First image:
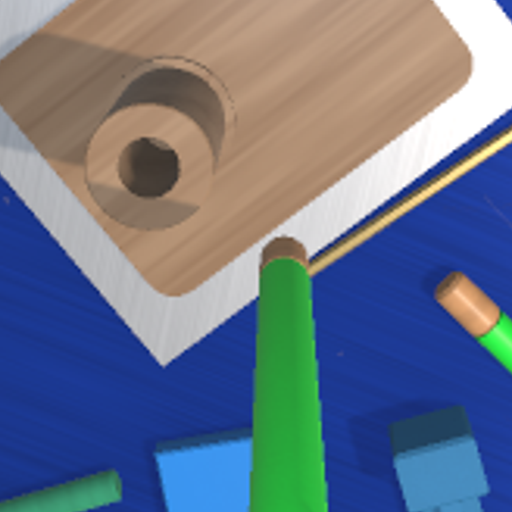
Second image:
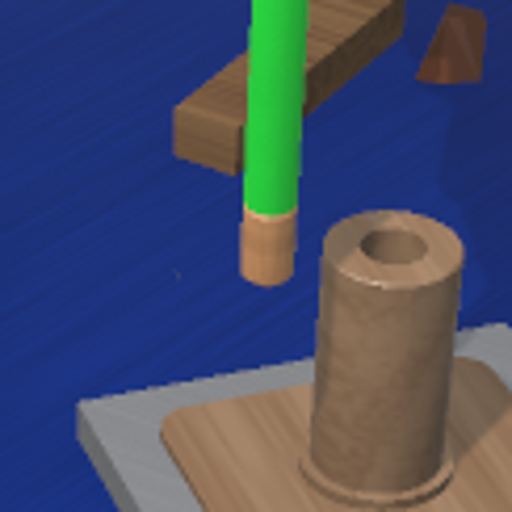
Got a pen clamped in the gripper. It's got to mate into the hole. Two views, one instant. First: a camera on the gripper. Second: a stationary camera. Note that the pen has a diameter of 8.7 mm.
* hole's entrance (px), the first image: (148,167)
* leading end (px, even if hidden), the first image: (284,257)
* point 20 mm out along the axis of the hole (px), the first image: (136,194)
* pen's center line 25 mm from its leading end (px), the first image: (284,303)
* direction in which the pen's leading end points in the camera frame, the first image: [-0.01, -0.19, 0.98]
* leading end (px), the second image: (266,275)
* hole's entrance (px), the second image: (393,246)
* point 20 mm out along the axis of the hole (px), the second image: (402,142)
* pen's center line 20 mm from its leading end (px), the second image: (272,168)
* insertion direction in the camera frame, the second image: [-0.04, 0.75, 0.67]
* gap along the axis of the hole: 5.8 mm
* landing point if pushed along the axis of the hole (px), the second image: (265,305)
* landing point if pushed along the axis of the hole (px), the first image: (284,248)
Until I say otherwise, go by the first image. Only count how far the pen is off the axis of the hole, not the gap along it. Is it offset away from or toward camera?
Away
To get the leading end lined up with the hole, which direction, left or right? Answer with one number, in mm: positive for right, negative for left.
-27.4
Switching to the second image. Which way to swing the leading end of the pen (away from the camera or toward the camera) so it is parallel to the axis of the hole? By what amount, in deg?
0°
